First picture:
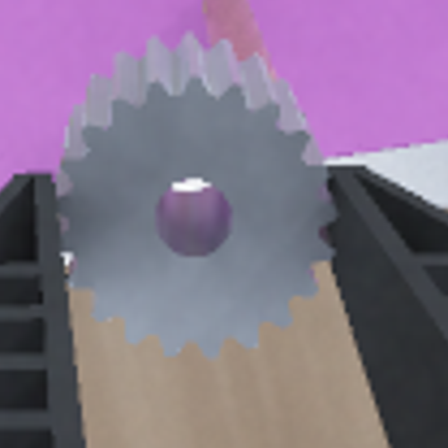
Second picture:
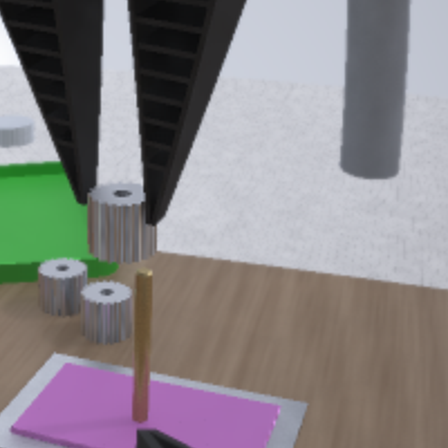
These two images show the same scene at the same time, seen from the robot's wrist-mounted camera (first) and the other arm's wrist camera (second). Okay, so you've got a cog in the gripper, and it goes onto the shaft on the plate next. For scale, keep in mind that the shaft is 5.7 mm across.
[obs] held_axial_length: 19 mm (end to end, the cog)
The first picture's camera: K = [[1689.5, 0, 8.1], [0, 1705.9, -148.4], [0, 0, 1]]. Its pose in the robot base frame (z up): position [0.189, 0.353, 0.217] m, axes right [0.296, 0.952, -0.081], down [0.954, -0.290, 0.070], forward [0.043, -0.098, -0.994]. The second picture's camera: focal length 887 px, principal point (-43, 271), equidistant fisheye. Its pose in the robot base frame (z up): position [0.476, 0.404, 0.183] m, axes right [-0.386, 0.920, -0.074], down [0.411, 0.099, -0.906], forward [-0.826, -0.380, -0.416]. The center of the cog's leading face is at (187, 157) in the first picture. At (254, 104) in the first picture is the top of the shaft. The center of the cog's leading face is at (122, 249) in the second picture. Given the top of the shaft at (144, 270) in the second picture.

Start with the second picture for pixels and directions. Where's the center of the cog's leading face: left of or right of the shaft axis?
Left
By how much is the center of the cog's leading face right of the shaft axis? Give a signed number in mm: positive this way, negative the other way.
-7.0
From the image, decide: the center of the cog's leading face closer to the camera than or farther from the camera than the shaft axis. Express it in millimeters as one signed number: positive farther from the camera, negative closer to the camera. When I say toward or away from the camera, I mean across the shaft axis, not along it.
0.3
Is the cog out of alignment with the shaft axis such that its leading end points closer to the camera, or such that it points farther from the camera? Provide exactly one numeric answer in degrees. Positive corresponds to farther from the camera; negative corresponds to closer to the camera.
0.0
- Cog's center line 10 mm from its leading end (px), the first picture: (190, 187)
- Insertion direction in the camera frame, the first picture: [0.08, -0.07, 0.99]
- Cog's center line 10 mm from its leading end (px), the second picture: (122, 220)
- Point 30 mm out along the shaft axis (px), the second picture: (144, 181)
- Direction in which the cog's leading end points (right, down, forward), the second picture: [0.07, 0.91, 0.42]
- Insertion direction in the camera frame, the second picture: [0.07, 0.91, 0.42]
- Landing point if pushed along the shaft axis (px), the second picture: (122, 270)
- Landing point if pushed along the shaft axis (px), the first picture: (185, 138)
